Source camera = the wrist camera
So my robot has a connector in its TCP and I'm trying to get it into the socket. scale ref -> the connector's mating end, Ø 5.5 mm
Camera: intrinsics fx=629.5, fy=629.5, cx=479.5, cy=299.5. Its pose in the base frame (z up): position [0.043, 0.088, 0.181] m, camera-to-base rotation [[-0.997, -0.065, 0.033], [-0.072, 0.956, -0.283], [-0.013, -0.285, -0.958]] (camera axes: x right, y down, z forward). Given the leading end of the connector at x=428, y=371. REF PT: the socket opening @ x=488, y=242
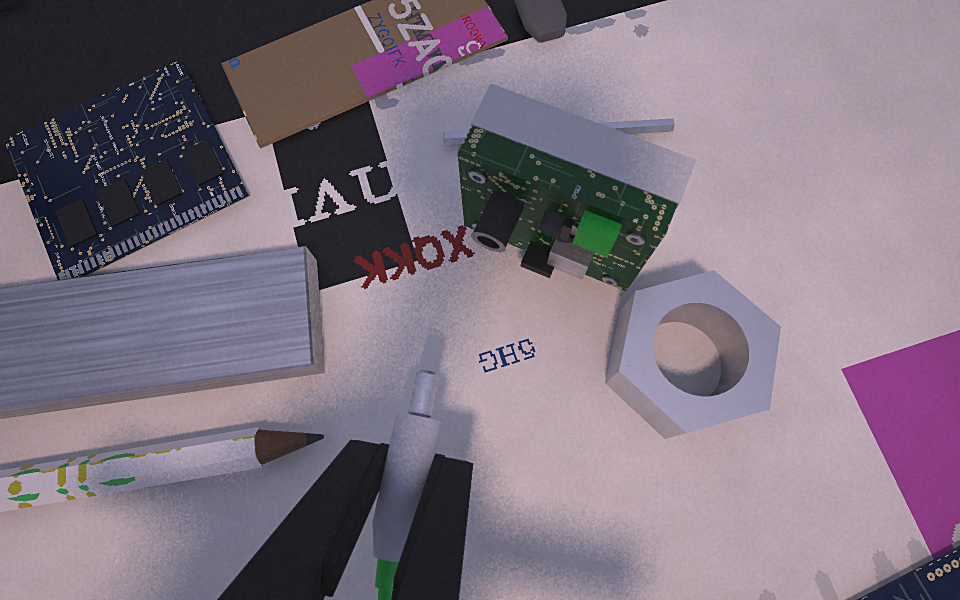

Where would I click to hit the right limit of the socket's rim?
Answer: x=499, y=247
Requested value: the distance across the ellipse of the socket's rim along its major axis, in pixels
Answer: 25 px
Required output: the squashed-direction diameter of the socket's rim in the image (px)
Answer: 8 px
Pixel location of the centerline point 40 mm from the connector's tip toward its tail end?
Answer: x=391, y=548
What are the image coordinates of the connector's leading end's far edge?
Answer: x=428, y=372
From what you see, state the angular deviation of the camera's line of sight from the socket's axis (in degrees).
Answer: 70°
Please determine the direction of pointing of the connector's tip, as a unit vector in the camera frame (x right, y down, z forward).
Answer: [0.18, -0.95, 0.27]
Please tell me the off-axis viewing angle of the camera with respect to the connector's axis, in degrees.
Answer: 82°
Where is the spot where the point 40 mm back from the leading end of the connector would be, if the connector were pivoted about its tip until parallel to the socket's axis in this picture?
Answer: x=351, y=535
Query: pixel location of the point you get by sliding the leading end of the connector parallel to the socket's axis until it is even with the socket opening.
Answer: x=486, y=248
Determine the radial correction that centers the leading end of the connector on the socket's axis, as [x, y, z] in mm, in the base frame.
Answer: [-0.5, 0.2, 4.8]
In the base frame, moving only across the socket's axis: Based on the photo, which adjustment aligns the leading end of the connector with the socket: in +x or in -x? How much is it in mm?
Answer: -x, 0.5 mm
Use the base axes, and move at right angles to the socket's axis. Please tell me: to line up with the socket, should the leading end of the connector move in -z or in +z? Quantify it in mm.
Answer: +z, 4.8 mm
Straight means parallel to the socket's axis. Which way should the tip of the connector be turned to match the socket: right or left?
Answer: Right
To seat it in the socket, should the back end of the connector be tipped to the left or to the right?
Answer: left
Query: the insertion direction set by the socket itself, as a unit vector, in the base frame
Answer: [-0.34, -0.94, 0.00]
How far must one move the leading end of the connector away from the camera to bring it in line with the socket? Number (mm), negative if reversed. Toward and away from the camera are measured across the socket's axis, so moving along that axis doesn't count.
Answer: -4.9
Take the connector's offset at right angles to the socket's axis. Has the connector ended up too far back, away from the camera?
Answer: Yes
